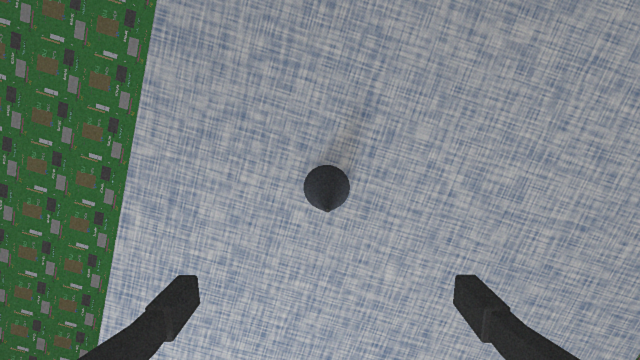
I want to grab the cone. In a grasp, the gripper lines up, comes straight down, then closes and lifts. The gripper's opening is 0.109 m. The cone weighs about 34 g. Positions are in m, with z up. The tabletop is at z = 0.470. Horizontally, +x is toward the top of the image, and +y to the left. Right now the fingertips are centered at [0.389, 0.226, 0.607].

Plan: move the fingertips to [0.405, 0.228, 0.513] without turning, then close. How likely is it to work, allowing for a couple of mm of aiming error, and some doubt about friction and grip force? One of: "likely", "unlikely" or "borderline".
likely

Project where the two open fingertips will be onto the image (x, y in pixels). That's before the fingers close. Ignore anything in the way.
[252, 199] and [393, 198]

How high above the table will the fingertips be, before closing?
0.043 m
